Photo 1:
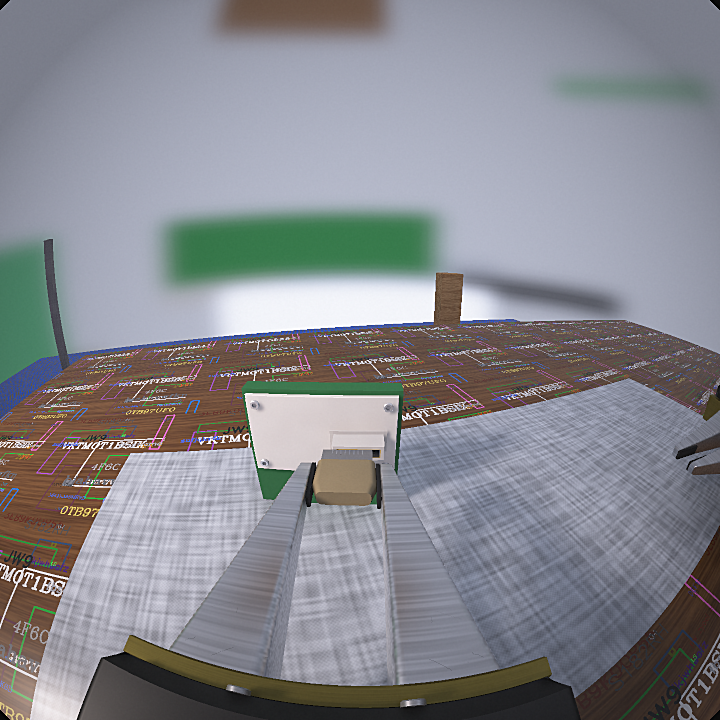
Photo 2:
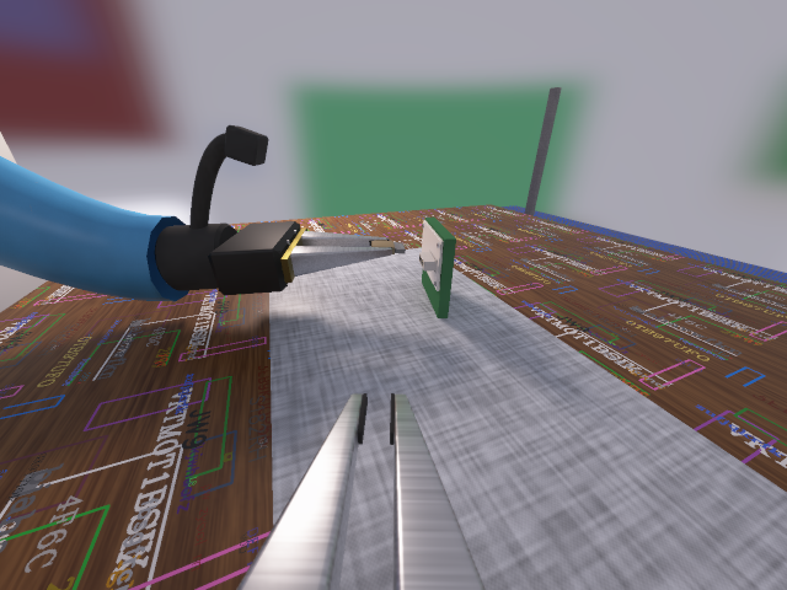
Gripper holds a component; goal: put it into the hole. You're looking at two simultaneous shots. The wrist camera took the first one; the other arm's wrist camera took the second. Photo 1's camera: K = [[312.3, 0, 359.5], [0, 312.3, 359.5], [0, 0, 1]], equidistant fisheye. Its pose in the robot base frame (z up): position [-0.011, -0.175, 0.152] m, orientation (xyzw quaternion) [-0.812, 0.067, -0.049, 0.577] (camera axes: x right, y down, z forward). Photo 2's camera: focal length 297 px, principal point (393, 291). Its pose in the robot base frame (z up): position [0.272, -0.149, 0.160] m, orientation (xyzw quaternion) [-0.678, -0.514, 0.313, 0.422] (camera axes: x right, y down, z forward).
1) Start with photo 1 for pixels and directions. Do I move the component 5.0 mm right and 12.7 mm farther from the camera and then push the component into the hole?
No. Swing the component's back end 4° farther from the camera, pivoting on its leading end. Then make that move, and guide it straight in.
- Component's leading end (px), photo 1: (347, 453)
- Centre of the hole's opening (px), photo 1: (358, 453)
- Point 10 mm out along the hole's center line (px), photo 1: (357, 465)
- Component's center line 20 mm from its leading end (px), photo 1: (345, 480)
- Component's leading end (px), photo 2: (403, 248)
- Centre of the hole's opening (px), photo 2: (421, 261)
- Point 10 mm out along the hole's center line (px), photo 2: (411, 261)
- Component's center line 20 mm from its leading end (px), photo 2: (383, 247)
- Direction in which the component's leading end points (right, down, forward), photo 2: [0.99, 0.02, 0.12]
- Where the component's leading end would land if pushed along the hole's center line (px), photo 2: (421, 247)
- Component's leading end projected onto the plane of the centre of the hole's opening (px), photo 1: (349, 433)
